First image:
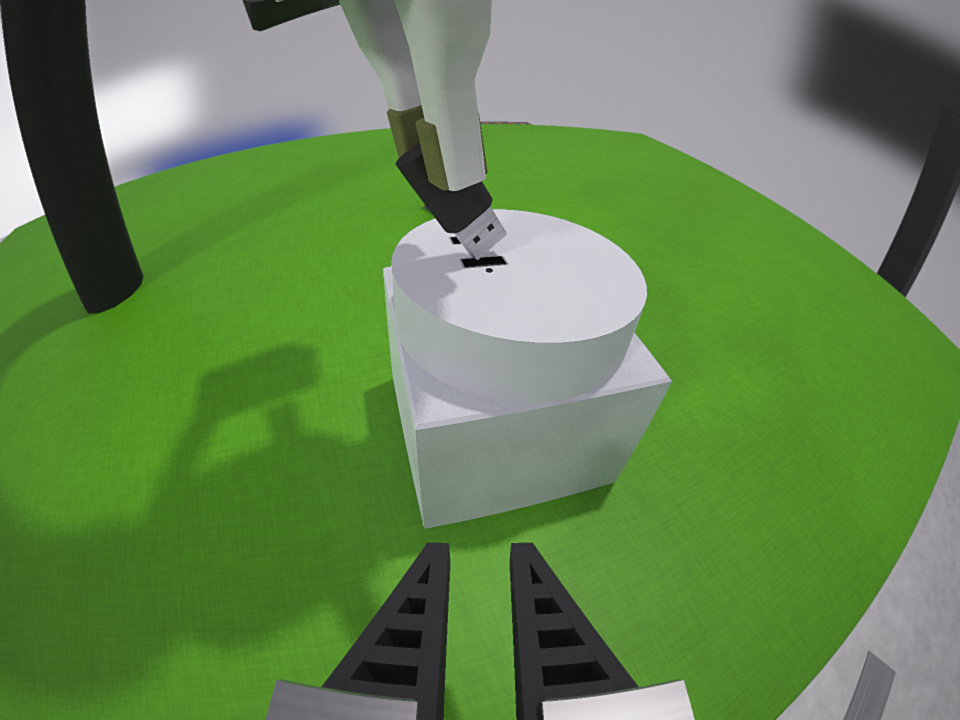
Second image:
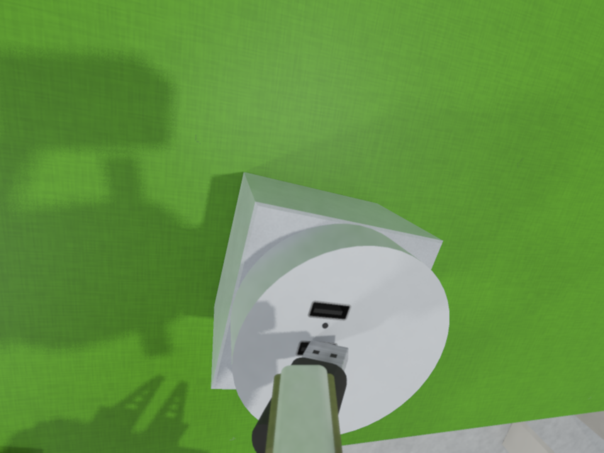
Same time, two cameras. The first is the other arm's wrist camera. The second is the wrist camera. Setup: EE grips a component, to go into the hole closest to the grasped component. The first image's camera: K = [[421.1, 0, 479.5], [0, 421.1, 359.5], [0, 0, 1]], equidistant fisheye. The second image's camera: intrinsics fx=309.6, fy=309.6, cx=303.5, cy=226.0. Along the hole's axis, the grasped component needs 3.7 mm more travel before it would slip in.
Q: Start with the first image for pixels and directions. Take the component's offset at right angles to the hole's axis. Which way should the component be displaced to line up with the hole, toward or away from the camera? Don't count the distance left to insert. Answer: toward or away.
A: toward
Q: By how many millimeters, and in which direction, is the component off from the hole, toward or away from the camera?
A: 4 mm away from the camera
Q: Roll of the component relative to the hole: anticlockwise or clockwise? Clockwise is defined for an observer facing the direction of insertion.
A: Anticlockwise
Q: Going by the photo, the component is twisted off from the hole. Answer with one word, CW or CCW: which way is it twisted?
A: CCW
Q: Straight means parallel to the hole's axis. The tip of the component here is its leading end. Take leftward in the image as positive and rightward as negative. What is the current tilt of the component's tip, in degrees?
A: -31°
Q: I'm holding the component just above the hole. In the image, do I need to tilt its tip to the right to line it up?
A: No
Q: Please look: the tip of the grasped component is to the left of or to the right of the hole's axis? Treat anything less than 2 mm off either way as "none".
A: none
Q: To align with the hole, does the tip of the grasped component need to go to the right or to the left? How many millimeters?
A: Left, 1 mm
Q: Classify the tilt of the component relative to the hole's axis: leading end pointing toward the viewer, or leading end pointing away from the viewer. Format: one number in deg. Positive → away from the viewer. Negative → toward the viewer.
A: 13
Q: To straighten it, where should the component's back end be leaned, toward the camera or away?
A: It should be leaned away from the camera.
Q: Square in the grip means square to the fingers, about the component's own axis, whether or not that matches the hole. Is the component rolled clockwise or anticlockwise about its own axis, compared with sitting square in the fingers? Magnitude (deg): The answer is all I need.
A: Anticlockwise, 2 degrees
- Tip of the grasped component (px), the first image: (488, 245)
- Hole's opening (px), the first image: (483, 261)
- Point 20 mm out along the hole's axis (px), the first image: (489, 197)
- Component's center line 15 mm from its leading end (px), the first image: (463, 207)
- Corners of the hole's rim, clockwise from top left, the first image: (460, 259), (501, 256), (507, 264), (465, 267)
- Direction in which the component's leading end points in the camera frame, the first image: [0.47, 0.53, 0.71]
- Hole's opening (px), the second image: (316, 349)
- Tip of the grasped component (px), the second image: (329, 349)
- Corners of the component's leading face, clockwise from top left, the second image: (310, 339), (348, 347), (348, 360), (310, 352)
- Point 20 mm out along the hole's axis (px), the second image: (338, 401)
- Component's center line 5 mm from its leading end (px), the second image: (325, 359)
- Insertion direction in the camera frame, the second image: [-0.24, -0.33, 0.91]
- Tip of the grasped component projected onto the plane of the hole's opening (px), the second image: (325, 342)
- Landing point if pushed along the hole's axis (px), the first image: (487, 256)
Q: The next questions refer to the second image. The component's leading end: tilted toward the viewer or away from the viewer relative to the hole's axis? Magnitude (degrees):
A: Away, 20 degrees
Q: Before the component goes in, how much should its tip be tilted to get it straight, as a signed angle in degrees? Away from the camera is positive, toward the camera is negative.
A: -20°
